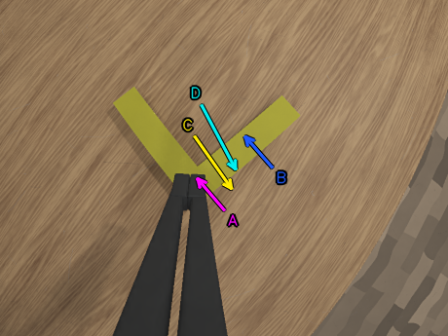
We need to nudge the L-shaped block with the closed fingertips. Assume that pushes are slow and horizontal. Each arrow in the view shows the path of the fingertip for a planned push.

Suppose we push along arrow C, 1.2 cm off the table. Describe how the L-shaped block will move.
It slides along with almost no turn.
